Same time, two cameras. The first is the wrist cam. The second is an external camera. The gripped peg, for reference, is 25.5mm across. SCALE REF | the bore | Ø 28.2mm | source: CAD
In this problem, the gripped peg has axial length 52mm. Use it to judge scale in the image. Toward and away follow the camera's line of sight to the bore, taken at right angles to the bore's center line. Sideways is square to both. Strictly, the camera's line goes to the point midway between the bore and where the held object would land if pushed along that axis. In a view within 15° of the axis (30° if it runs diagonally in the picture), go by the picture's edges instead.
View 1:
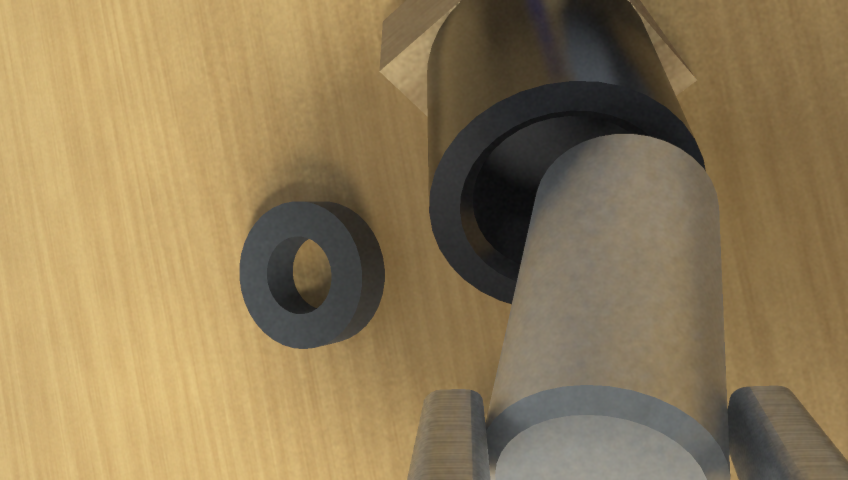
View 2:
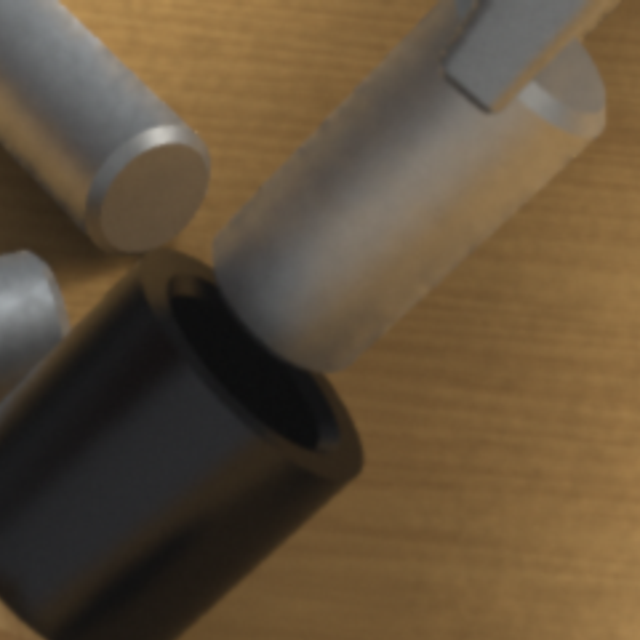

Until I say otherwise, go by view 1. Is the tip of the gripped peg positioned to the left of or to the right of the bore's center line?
right

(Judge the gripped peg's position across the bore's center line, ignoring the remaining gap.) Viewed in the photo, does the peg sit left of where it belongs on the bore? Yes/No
No

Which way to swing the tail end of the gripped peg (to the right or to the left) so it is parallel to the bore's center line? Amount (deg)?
12.1° right

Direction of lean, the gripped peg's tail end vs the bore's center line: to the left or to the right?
left

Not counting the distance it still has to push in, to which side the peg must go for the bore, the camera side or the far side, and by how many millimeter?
To the far side, 1 mm.

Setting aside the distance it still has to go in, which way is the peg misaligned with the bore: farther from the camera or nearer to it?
Nearer
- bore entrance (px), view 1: (567, 205)
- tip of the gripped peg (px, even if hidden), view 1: (625, 204)
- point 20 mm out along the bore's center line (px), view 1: (585, 290)
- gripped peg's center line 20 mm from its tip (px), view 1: (617, 292)
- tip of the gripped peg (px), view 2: (276, 306)
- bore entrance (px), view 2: (255, 362)
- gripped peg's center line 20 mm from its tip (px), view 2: (371, 212)
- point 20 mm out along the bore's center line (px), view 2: (359, 261)
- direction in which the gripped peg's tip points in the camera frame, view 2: [-0.61, 0.52, 0.60]
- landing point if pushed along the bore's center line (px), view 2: (249, 332)
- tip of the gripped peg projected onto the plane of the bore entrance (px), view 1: (619, 184)

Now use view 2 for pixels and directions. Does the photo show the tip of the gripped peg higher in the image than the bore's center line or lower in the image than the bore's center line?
higher

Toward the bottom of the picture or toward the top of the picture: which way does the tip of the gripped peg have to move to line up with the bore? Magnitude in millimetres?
3 mm down
